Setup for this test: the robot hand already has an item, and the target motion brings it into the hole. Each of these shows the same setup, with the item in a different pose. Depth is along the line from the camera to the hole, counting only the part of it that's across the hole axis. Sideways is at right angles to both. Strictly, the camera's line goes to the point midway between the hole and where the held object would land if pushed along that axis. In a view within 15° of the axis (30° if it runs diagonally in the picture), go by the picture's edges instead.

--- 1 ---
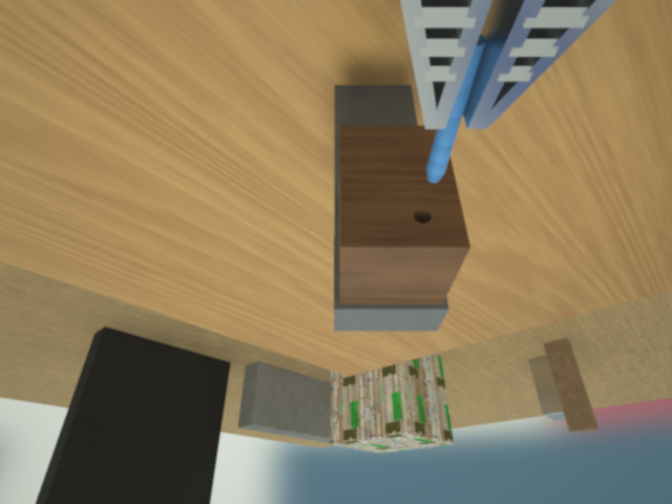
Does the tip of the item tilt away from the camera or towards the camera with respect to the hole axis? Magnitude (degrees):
0°

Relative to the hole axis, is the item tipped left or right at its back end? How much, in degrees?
0°

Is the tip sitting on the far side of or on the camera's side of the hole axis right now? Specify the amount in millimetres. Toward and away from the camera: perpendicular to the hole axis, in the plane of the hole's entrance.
0.0 mm

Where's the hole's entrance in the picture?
[422, 216]

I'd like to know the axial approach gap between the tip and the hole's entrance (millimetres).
14.2 mm

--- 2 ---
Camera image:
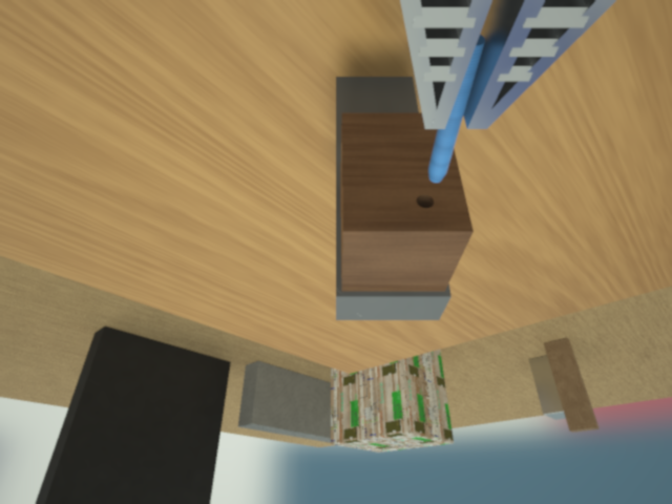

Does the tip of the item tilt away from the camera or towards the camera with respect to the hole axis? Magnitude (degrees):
0°

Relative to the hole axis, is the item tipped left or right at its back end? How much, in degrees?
Left, 1°

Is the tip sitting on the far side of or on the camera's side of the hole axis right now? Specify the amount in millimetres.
Camera's side, 3.1 mm

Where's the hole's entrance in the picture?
[425, 201]

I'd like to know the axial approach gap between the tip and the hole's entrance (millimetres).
11.9 mm

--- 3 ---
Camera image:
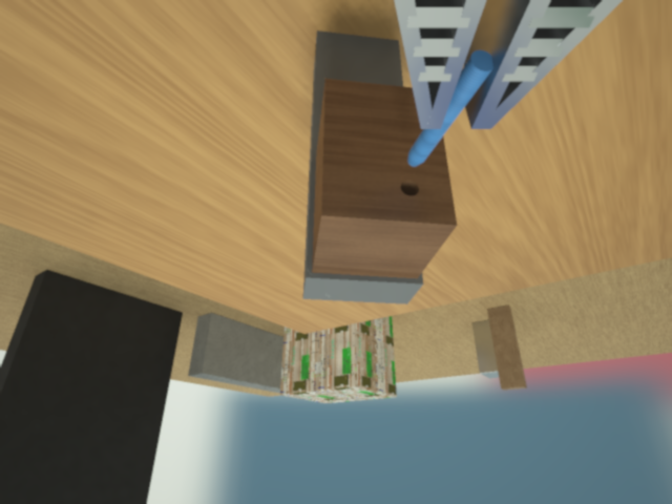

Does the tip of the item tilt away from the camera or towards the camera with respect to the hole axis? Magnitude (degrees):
Away, 8°

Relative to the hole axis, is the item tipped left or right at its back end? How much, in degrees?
Right, 7°

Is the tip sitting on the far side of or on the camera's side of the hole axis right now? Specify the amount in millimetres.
Far side, 3.5 mm

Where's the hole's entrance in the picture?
[409, 188]

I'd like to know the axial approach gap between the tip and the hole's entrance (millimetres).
5.4 mm

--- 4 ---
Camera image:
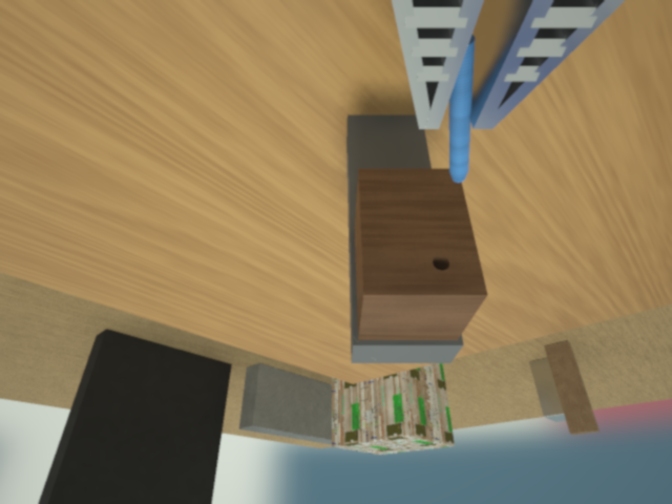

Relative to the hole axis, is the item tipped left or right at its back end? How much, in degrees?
Left, 13°

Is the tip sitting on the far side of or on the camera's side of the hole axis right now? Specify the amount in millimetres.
Far side, 6.4 mm

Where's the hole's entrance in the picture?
[441, 263]

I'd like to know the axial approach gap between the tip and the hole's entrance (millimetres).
25.6 mm

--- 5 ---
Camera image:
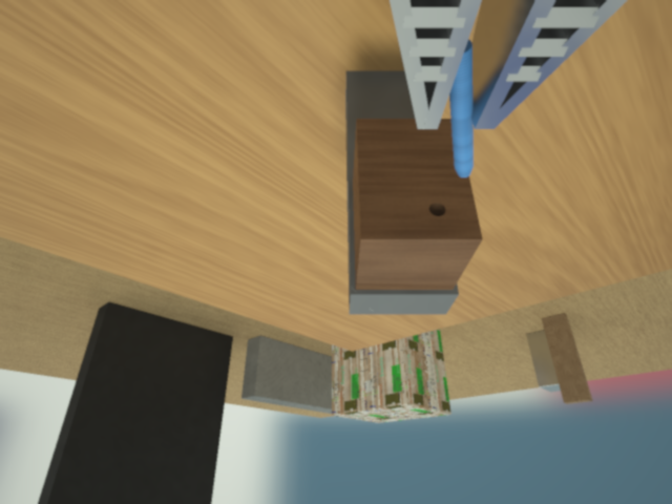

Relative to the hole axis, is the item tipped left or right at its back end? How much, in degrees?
Left, 15°

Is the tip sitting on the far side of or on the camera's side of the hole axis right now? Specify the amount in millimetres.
Camera's side, 2.3 mm

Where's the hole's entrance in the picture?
[437, 209]

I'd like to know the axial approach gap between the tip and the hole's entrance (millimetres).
18.9 mm
